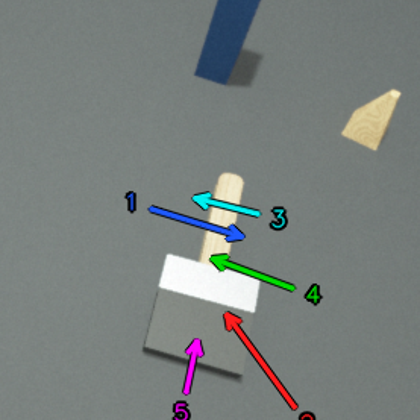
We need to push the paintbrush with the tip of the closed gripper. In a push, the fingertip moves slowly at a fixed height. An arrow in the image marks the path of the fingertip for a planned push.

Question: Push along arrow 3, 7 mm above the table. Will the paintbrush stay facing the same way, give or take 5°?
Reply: No.
